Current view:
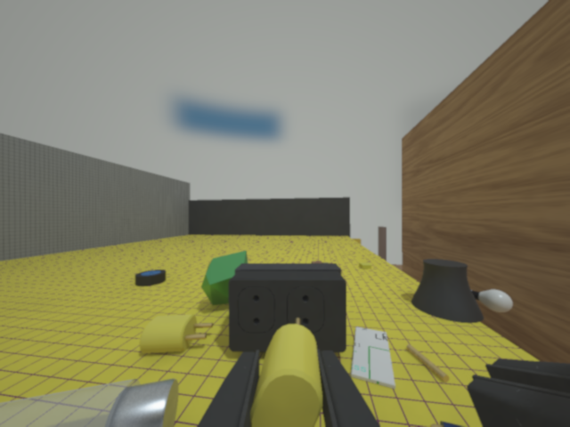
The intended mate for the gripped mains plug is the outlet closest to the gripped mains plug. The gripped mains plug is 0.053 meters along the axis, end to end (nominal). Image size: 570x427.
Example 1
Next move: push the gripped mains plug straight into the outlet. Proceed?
Not yet. Swing the gripped mains plug's back end 2° right, pivoting on its leading end. Turn it 25° counterclockwise, as seen from its back end. Move the gripped mains plug 11.1 mm right and 1.0 mm away from the camera. Then guide it straight in.

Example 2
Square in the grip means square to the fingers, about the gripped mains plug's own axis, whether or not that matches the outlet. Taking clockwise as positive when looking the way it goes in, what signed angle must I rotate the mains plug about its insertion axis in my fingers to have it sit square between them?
-25°

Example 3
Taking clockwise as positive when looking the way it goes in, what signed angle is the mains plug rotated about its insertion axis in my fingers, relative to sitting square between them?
25°

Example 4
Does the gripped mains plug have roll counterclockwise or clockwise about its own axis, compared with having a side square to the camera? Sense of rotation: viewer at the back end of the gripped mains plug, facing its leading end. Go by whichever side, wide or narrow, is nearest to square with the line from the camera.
clockwise

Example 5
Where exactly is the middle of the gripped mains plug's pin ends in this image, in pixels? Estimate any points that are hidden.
(291, 333)

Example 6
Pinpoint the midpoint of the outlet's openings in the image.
(305, 310)

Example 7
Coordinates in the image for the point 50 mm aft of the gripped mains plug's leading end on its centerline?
(285, 406)

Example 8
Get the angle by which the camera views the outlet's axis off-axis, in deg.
26°

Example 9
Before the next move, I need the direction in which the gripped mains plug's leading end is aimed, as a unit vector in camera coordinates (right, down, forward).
[0.06, 0.00, 1.00]

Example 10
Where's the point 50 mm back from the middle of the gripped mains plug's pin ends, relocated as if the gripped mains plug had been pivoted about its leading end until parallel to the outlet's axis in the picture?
(290, 406)

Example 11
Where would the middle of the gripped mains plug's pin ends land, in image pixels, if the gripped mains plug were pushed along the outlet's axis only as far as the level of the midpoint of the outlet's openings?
(292, 309)

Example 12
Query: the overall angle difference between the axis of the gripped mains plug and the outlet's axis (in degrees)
2°
